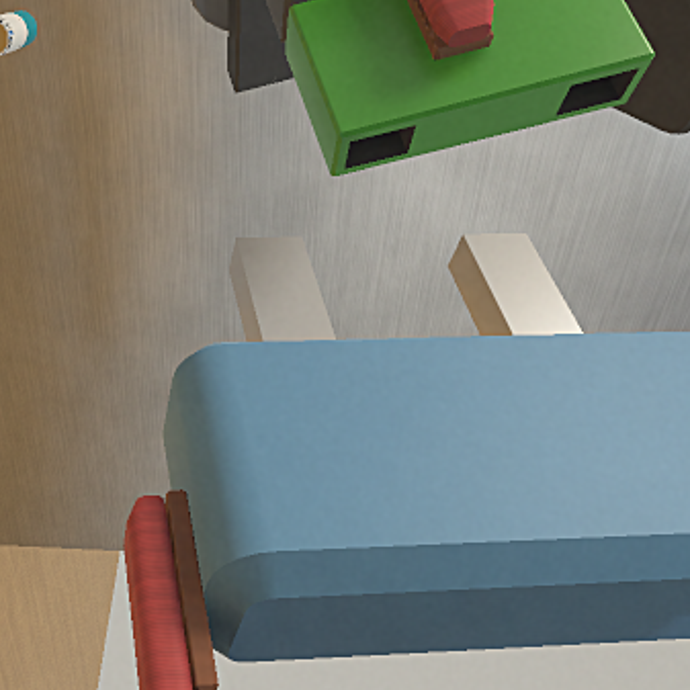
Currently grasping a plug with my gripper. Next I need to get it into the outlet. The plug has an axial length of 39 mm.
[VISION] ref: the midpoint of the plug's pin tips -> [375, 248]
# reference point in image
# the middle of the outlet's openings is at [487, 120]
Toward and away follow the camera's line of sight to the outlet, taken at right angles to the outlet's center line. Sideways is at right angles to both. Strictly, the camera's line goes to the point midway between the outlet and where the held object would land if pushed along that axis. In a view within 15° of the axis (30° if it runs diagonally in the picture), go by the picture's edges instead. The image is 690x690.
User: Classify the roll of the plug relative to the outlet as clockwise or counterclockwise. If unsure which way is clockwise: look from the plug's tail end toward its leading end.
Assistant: clockwise
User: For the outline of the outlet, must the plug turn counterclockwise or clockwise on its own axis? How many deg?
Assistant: counterclockwise, 13°
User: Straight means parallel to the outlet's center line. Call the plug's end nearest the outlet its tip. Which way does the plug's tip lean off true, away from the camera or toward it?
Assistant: Away
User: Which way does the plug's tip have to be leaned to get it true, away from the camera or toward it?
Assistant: Toward
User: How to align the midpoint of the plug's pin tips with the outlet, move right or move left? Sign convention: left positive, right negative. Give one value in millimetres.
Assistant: -13.7
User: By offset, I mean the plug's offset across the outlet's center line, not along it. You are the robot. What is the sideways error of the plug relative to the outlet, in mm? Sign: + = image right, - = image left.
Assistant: -13.7 mm
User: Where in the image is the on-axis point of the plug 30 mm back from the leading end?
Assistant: [481, 511]
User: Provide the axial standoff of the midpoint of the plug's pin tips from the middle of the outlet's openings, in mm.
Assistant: 11.5 mm
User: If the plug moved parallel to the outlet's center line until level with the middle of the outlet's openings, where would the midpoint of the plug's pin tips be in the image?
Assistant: [339, 154]
